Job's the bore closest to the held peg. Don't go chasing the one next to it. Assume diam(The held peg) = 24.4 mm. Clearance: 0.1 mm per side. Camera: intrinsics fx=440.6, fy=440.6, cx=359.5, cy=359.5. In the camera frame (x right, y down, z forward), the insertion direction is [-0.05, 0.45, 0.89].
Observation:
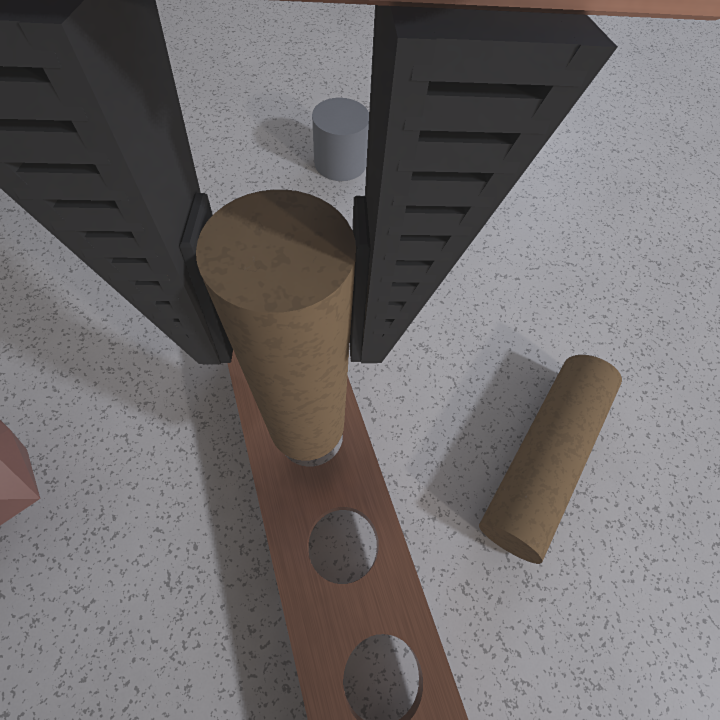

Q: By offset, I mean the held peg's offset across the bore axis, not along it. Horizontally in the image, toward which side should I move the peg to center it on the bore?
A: The right.

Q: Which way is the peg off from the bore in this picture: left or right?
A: left

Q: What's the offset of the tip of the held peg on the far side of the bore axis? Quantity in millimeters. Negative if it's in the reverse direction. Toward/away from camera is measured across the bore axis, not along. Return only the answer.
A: -4

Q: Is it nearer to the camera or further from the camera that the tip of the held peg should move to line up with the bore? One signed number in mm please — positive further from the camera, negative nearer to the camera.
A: 4

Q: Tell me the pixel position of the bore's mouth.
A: (310, 434)

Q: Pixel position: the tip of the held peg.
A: (306, 423)

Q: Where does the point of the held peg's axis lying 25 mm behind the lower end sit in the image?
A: (302, 394)

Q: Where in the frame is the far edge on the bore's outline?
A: (306, 404)

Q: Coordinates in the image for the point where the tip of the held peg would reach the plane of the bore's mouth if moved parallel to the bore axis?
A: (310, 444)
